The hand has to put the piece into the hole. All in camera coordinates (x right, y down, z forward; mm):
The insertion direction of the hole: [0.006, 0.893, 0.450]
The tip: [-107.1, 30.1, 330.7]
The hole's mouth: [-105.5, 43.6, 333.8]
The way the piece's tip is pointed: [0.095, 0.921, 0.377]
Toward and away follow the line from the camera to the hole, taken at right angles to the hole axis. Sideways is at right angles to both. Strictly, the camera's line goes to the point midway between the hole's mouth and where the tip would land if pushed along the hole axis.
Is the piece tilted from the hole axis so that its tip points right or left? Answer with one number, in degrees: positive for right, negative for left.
3
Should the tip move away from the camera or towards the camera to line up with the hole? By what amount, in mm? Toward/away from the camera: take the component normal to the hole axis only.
towards, 3.6 mm
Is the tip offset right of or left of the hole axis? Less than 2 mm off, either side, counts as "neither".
neither
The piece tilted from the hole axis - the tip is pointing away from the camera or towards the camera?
towards
